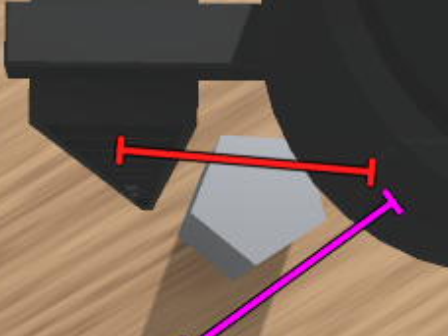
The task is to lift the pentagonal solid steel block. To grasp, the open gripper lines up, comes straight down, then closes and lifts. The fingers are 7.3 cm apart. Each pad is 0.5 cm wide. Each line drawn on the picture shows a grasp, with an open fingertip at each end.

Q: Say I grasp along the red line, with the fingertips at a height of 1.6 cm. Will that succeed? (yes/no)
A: yes
